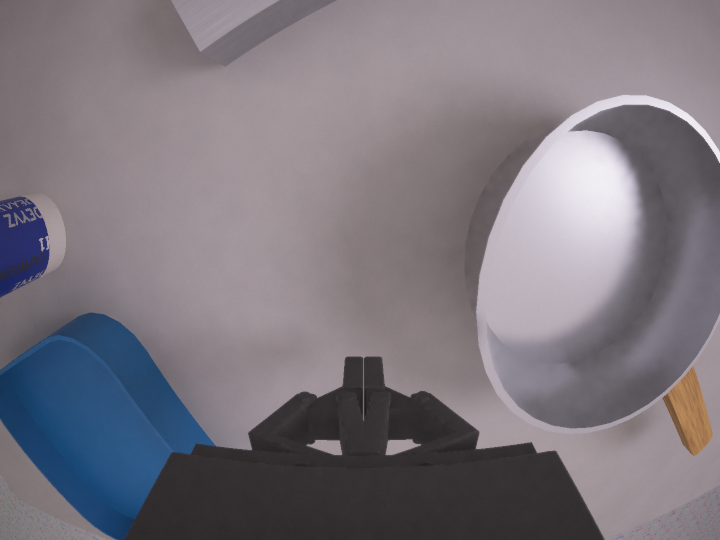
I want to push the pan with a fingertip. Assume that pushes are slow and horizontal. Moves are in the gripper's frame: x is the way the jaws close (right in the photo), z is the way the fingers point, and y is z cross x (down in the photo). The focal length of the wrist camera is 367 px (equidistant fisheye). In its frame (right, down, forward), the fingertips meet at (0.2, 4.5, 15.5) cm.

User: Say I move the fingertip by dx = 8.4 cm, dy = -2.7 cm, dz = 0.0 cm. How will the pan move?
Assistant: It slides along with almost no turn.

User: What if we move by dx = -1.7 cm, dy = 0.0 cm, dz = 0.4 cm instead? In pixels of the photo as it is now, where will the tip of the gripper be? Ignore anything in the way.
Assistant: (326, 369)

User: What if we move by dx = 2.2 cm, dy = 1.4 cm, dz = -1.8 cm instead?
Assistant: (416, 425)
